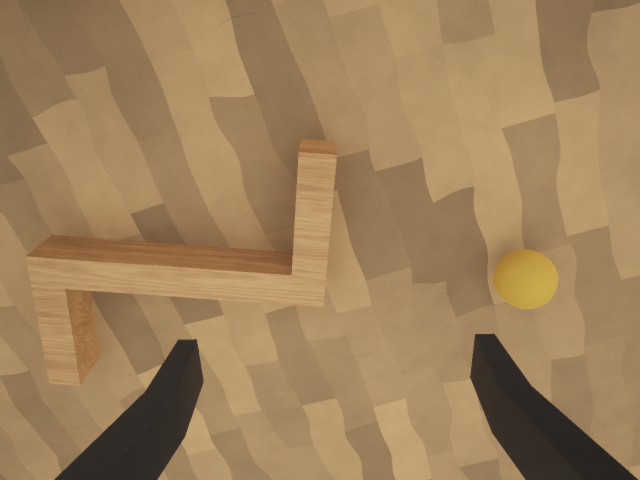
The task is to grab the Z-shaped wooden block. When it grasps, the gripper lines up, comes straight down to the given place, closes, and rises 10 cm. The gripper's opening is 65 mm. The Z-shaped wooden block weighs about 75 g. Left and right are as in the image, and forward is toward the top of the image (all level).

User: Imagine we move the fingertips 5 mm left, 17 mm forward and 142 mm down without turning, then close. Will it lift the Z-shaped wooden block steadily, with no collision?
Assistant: Yes

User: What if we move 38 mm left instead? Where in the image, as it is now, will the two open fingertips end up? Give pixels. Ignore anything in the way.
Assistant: (44, 359) and (312, 355)

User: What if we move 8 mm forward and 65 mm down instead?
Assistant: (240, 225) and (426, 221)
